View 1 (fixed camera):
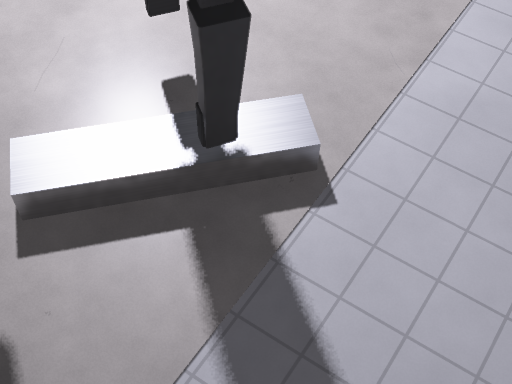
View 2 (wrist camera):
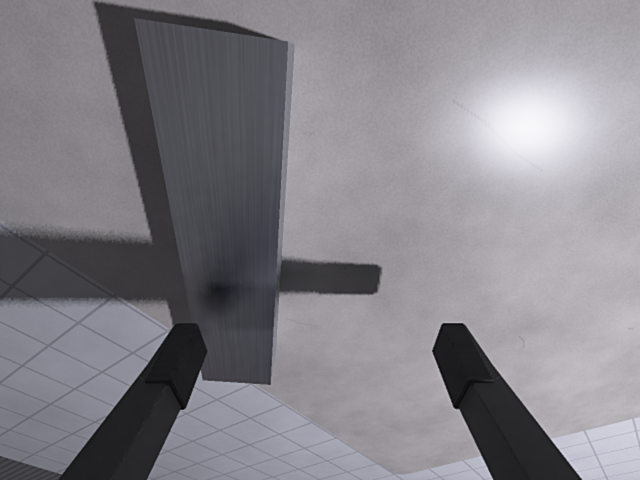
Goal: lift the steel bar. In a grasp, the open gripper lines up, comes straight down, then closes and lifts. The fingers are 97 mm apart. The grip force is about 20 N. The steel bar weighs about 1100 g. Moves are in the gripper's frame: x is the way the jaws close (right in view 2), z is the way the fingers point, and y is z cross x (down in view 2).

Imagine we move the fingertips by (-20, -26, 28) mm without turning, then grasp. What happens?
It's held firmly, and lifts cleanly.

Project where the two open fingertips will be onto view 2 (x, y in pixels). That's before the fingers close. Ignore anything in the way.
(167, 249) and (382, 248)

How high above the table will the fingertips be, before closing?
7 mm

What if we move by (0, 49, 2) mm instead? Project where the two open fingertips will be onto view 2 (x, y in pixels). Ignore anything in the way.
(226, 395) and (413, 394)

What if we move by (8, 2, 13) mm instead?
(232, 316) and (443, 316)

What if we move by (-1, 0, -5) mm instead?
(195, 348) and (437, 348)

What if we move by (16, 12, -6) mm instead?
(242, 367) and (472, 367)

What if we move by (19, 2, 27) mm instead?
(260, 295) and (454, 294)

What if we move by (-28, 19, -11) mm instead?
(138, 389) and (368, 389)

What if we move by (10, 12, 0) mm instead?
(231, 355) and (451, 354)
